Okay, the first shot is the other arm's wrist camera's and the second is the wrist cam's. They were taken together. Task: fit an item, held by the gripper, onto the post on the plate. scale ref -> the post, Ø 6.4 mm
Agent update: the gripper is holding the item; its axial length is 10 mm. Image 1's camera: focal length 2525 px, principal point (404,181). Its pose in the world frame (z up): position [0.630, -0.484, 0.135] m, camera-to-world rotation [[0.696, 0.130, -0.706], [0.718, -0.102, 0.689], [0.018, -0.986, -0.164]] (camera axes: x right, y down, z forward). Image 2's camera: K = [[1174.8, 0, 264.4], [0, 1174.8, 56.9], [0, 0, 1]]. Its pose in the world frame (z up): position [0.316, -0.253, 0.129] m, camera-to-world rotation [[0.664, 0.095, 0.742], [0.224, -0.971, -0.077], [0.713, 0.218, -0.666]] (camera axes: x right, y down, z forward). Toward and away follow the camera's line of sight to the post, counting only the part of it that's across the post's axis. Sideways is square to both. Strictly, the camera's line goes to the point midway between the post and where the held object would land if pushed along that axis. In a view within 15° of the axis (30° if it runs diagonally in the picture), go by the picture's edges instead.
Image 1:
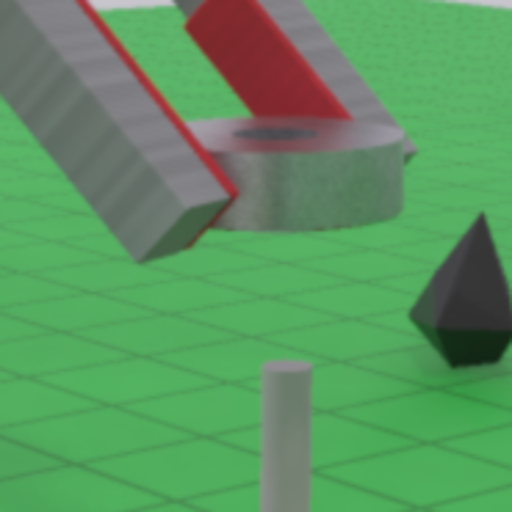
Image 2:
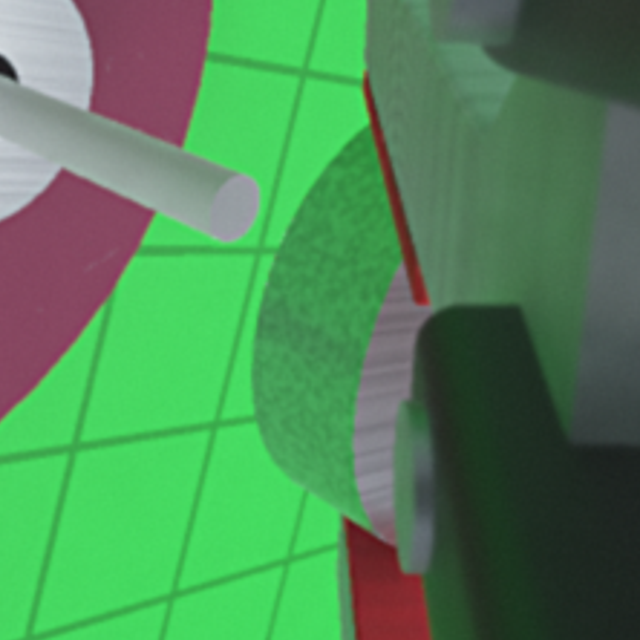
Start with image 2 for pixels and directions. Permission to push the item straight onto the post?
Yes. It's lined up and straight, so slide it straight on.

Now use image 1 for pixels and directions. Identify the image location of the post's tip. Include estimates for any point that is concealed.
(287,365)

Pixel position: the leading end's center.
(275,209)

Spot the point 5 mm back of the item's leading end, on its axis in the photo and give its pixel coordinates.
(275,170)

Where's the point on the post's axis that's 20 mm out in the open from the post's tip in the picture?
(288,212)

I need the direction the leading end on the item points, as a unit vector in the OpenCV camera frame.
[-0.01, 0.99, 0.16]

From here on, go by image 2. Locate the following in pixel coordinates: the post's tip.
(235,208)

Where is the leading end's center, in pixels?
(395,293)

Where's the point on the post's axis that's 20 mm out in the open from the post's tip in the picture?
(409,284)

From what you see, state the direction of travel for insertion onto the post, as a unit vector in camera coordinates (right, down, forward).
[-0.71, -0.22, 0.67]

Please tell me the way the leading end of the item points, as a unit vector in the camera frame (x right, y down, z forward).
[-0.71, -0.22, 0.67]

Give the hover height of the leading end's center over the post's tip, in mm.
20

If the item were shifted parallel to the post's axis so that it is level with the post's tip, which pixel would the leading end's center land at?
(220,214)

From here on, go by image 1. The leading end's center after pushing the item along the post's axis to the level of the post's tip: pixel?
(274,363)
